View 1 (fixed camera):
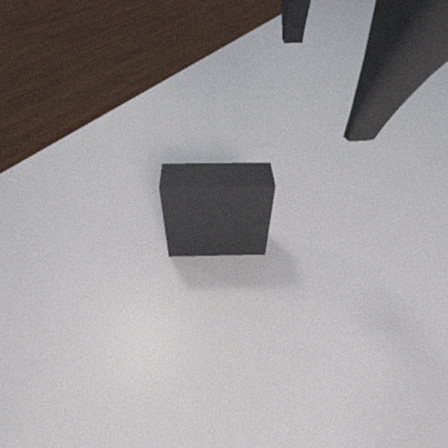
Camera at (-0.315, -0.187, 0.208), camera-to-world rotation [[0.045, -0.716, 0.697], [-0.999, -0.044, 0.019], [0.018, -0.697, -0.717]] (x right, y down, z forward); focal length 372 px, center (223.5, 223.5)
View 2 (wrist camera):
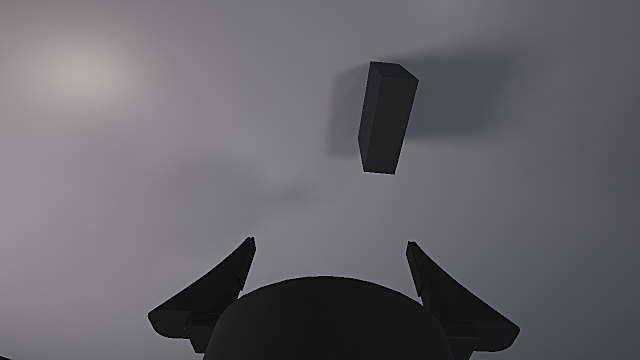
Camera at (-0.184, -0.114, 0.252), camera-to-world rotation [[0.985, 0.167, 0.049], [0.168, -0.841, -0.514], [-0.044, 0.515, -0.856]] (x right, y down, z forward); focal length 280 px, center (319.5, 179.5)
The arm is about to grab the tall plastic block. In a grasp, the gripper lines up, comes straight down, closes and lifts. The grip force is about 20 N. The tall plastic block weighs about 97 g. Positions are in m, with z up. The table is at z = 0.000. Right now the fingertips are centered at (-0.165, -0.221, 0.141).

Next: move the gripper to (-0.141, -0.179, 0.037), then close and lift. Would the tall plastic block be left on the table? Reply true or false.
false
